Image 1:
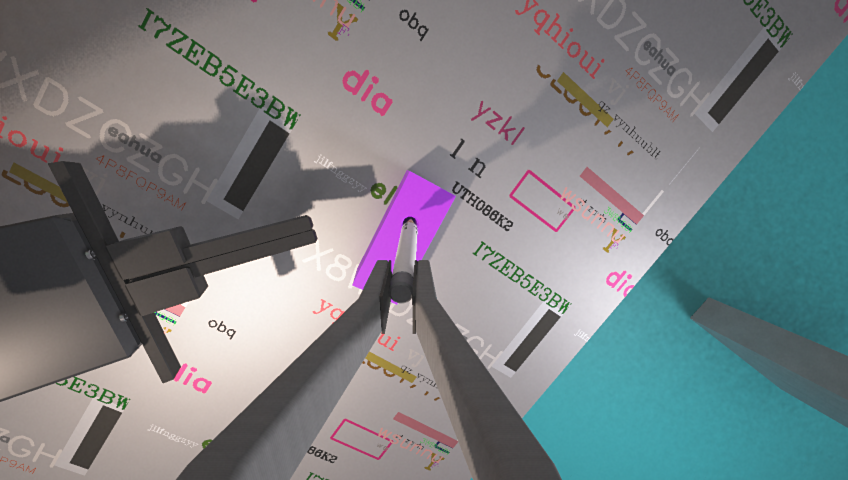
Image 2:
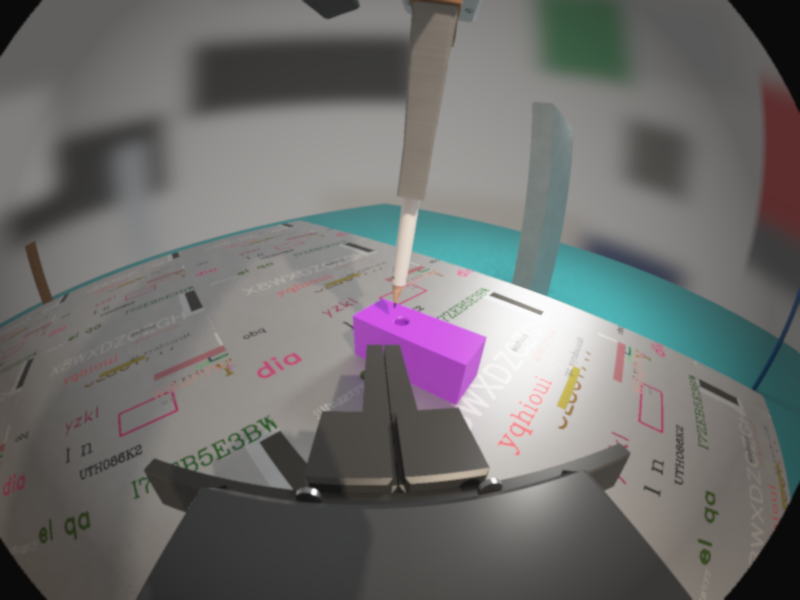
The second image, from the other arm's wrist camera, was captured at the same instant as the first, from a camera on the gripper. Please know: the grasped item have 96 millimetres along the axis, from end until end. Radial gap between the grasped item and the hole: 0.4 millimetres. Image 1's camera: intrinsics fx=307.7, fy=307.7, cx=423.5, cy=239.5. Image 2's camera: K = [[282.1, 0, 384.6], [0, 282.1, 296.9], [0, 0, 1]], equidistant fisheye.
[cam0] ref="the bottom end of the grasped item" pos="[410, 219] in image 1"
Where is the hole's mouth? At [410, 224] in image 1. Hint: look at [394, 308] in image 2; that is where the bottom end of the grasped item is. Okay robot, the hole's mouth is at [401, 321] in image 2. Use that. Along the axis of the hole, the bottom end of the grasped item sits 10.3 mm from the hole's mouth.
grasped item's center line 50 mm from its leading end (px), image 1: [407, 247]
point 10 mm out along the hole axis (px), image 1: [411, 227]
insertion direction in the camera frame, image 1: [-0.11, -0.24, 0.96]
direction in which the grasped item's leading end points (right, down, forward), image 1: [0.00, -0.36, 0.93]
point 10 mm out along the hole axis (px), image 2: [401, 309]
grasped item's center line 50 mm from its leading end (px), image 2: [404, 243]
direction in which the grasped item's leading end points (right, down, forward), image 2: [-0.11, 0.82, 0.57]
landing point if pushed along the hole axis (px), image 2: [393, 320]
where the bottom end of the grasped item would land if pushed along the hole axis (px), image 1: [409, 216]
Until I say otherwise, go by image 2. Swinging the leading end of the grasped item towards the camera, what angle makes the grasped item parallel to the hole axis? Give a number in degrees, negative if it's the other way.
7.1
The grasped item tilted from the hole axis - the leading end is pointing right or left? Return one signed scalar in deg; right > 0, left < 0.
-6.0
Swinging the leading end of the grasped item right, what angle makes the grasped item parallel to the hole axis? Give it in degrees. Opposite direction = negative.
6.0
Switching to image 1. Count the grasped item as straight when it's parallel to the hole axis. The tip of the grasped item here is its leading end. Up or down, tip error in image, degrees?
Up 6.8°
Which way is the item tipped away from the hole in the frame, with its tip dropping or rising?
rising
